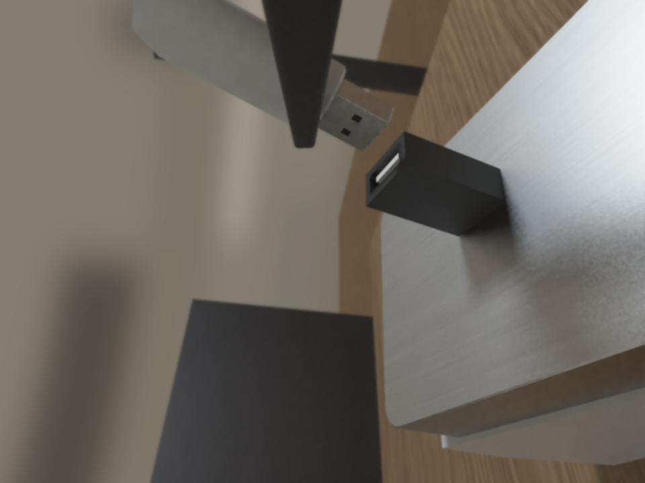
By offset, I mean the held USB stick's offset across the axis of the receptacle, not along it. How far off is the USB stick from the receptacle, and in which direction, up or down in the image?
7.5 mm up
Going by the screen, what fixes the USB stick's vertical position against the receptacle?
Bring it lower
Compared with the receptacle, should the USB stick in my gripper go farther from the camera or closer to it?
It should go farther from the camera.
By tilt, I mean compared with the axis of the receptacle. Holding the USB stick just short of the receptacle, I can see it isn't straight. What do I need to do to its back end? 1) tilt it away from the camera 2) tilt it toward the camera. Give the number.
2
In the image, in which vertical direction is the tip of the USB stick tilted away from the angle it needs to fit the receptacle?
Down
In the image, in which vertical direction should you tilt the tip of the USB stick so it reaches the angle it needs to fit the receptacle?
Up
